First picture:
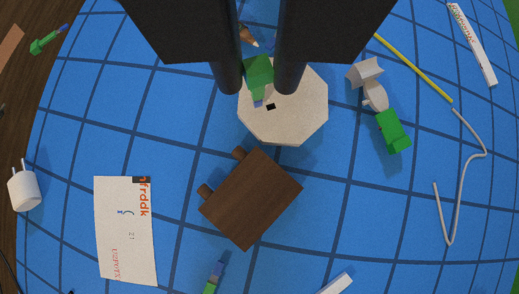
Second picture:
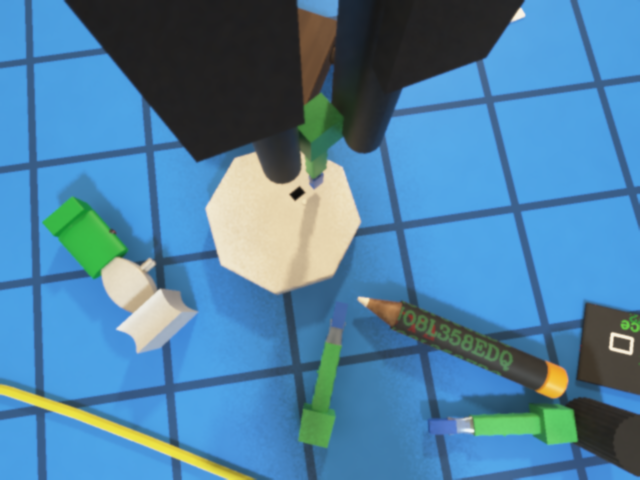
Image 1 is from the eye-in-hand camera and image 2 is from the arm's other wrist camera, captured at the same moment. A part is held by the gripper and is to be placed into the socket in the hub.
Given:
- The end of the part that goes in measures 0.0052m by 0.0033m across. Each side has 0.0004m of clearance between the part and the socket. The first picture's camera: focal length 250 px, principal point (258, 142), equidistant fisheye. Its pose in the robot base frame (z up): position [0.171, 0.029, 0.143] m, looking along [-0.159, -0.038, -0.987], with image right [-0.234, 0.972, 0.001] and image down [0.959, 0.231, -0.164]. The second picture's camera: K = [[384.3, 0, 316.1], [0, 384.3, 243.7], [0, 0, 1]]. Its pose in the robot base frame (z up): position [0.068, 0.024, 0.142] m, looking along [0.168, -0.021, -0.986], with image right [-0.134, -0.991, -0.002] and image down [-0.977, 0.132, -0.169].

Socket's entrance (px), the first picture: (270, 106)
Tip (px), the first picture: (257, 105)
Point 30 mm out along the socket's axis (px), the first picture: (273, 90)
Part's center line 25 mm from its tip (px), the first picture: (257, 91)
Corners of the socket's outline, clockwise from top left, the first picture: (265, 105), (274, 102), (276, 108), (267, 110)
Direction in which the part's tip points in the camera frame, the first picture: [0.00, 0.17, 0.99]
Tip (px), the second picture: (316, 183)
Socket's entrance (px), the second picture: (297, 193)
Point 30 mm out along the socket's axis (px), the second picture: (293, 168)
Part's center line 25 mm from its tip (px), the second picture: (316, 161)
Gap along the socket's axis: 3.8 mm
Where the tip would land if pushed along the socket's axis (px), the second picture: (316, 186)
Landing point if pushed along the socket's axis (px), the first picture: (257, 106)

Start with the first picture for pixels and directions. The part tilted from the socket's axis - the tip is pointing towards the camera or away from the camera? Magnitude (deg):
0 degrees

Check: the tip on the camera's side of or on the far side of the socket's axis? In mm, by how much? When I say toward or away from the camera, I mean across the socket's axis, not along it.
0.8 mm to the camera's side

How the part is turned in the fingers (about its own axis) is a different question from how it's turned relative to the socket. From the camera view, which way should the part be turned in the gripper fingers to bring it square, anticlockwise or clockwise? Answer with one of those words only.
clockwise

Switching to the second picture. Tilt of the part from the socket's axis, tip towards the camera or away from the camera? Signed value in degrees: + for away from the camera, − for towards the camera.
0
